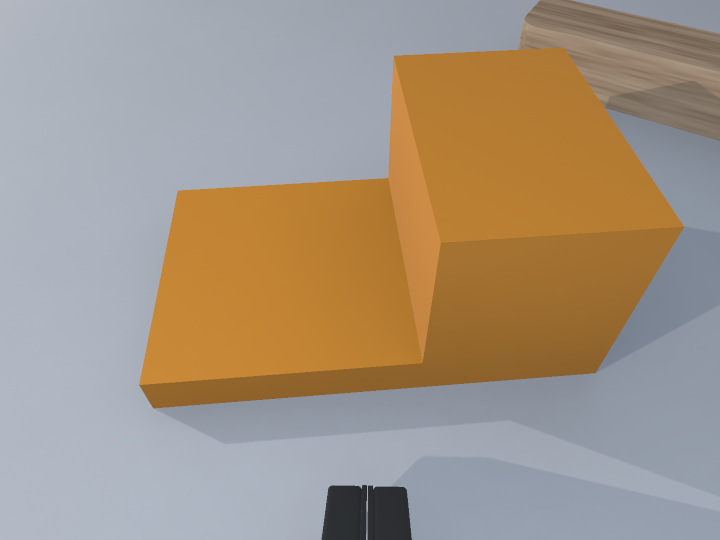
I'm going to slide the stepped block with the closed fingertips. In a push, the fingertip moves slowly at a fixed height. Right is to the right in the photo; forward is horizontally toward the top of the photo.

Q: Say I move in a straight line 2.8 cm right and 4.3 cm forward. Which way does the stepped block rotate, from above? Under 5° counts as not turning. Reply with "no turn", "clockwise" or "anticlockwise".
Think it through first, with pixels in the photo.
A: The push goes from [367, 510] to [490, 310].
In the photo, it goes mostly up.
The center of mass is at [440, 229]. Projected to the push's height, it's at [435, 264].
The push's line passes right of the center of mass.
Pushing up, right of the center of mass, turns it counterclockwise.
Answer: anticlockwise

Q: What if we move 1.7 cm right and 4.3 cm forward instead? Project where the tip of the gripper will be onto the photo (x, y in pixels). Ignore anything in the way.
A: [440, 309]

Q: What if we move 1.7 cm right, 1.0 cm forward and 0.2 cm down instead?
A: [457, 458]
